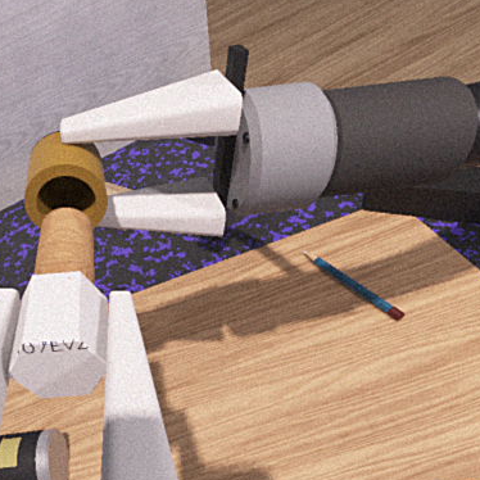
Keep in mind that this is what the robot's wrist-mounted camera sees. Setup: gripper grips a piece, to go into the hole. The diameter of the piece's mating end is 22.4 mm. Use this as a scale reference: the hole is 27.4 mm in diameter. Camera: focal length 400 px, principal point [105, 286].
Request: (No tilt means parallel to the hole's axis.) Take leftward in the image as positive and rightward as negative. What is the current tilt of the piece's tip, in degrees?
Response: -3°
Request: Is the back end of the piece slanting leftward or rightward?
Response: It slants leftward.
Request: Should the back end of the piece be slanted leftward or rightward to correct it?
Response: It should be slanted rightward.
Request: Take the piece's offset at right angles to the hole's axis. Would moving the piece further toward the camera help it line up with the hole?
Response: Yes
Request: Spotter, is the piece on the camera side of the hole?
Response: No
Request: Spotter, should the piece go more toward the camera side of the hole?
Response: Yes
